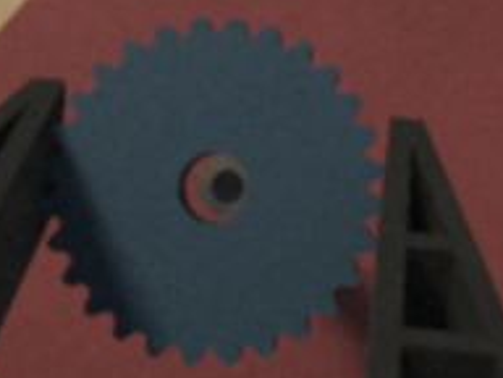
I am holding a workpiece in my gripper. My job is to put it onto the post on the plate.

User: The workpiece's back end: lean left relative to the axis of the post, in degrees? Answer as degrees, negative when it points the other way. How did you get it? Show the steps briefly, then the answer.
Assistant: Leading end at [219, 187]
10 mm back along its center line: [211, 188]
If it were straight, that would be at [212, 188]
The difference has a component of 0.2 px left
At about 8.29 px/mm, that's 0.2 / 8.29 = 0.0 mm
Its back end leans asin(0.0 / 10) = 0° that way
Answer: 0
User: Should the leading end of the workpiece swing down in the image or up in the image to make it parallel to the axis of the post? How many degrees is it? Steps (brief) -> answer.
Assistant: Leading end at [219, 187]
10 mm back along its center line: [211, 188]
If it were straight, that would be at [212, 188]
The difference has a component of 0.3 px up in the image
At about 8.44 px/mm, that's 0.3 / 8.44 = 0.0 mm
Its back end leans asin(0.0 / 10) = 0° that way
Answer: 0 deg
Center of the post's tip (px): [227, 186]
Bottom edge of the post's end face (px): [226, 203]
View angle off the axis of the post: 5 deg
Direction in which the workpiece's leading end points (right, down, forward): [-0.01, 0.17, 0.99]
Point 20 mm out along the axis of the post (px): [212, 188]
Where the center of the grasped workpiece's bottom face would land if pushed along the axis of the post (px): [227, 186]
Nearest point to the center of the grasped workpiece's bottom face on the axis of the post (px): [219, 187]
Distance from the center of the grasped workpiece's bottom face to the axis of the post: 0.1 mm
